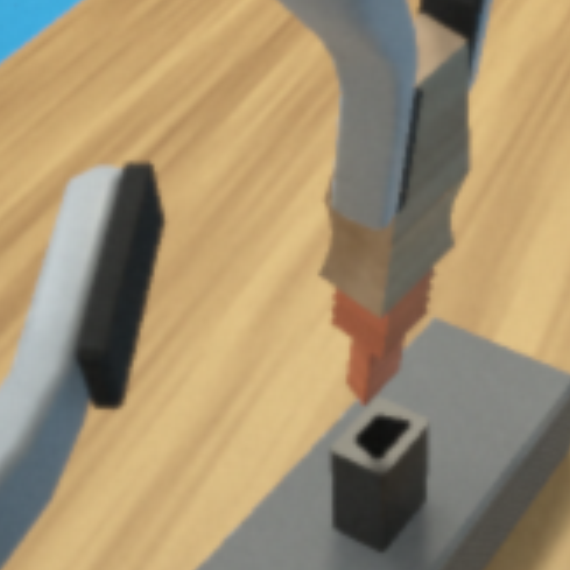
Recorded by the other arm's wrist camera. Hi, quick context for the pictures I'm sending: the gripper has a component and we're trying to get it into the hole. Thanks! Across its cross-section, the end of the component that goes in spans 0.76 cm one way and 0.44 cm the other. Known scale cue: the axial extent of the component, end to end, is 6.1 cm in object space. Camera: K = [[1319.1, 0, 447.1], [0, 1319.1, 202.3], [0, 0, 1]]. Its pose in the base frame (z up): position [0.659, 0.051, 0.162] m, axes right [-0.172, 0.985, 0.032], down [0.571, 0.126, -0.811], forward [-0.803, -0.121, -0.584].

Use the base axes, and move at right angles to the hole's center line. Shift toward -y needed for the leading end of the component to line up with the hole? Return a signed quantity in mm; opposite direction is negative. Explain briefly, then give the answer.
Move to the right ≈ 1.4 mm, along [-0.22, 0.98, 0.00]
Move further from the camera ≈ -0.8 mm, along [-0.98, -0.22, 0.00]
y: 1.4 × 0.98 + -0.8 × -0.22 = 1.5 mm
=> -1.5

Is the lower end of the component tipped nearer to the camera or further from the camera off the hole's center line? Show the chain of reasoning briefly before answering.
Lower end at (370, 379)
50 mm back along its center line: (407, 124)
If it were straight, that would be at (369, 43)
The difference has a component of 64.6 px nearer to the camera
At about 4.84 px/mm, that's 64.6 / 4.84 = 13.3 mm
Its rear end leans asin(13.3 / 50) = 15° that way, so its lower end points further from the camera
=> Further

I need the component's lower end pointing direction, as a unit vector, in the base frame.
[-0.24, -0.13, -0.96]

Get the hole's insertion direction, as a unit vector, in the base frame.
[0.00, 0.00, -1.00]

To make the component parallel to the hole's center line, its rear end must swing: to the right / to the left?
Left

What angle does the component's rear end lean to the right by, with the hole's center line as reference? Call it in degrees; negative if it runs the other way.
4

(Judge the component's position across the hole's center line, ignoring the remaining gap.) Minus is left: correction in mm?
1.4 mm

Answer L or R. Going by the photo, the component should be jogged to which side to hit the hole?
R

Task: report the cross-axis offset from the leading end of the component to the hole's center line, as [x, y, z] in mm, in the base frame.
[0.5, 1.5, 0.0]

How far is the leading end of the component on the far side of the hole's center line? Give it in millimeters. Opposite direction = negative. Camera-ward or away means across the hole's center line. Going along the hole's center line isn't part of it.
0.8

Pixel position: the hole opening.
(380, 434)

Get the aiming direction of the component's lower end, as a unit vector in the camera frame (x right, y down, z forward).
[-0.12, 0.62, 0.77]

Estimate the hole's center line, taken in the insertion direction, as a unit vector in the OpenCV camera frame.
[-0.03, 0.81, 0.58]

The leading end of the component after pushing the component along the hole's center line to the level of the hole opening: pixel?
(370, 430)
